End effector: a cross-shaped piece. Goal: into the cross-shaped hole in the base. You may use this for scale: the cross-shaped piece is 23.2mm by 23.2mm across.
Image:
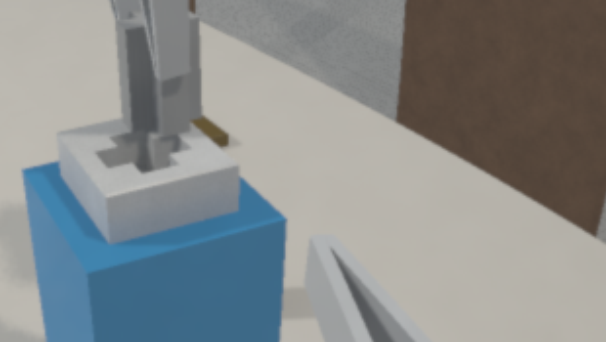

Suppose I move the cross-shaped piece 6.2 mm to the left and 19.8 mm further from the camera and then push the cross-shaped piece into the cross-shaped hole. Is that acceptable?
No. That move goes the wrong way. Shift the cross-shaped piece 6.2 mm to the left and 19.8 mm nearer to the camera. Then slide it straight in.
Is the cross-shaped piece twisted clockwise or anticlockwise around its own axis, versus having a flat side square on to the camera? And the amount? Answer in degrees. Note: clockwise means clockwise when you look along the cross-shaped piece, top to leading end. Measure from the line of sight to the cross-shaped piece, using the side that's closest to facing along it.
21° anticlockwise
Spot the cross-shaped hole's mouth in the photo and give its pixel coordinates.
(143, 150)
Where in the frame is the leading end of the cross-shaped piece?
(162, 119)
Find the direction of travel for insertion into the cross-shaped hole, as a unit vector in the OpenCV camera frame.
[0.07, 0.84, 0.53]
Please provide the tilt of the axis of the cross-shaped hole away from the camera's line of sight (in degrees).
63
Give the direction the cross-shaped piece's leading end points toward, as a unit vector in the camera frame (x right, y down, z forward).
[0.07, 0.85, 0.53]
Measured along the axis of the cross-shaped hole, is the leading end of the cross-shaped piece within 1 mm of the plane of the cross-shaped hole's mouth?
Yes
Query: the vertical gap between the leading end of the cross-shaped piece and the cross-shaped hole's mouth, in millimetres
0.2
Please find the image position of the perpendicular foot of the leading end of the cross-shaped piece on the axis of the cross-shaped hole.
(143, 149)
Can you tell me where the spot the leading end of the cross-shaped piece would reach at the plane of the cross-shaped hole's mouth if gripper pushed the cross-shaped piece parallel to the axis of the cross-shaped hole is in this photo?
(162, 120)
